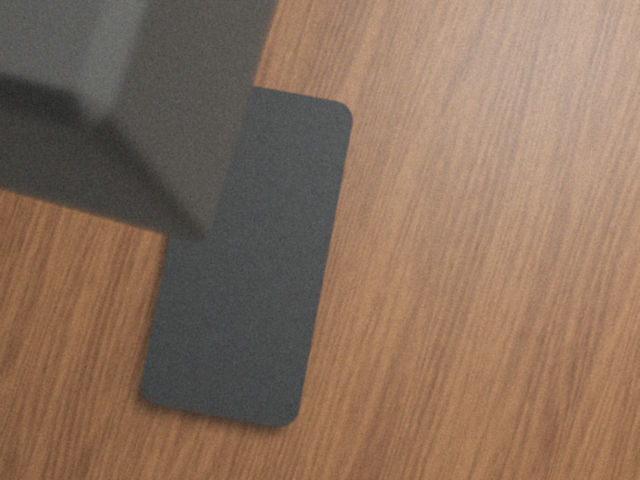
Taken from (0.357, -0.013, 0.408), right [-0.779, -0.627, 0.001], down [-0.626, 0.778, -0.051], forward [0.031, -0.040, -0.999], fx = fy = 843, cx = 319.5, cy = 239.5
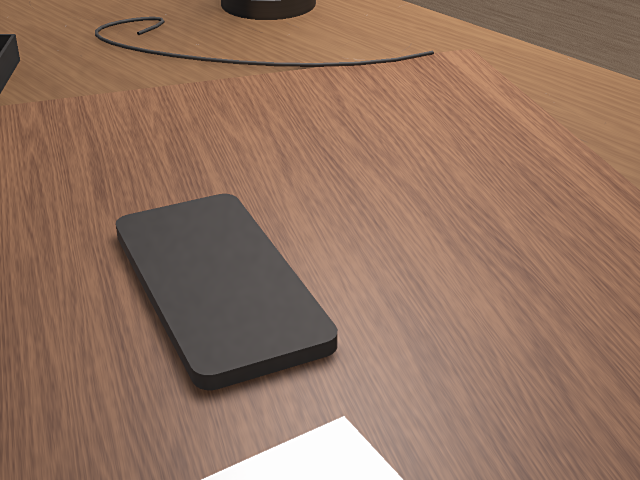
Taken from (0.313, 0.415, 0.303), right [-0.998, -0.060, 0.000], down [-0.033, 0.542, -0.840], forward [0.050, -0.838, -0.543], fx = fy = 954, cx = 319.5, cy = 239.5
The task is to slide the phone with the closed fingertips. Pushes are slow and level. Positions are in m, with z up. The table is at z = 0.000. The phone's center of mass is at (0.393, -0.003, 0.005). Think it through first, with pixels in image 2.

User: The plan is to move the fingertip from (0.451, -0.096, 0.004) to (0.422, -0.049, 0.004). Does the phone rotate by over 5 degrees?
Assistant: Center of mass: (218, 279)
Path: (148, 191) to (180, 233)
Looking along the push, its line passes 0.001 m right of the center of mass.
That leaves almost no lever to turn it.
Answer: No
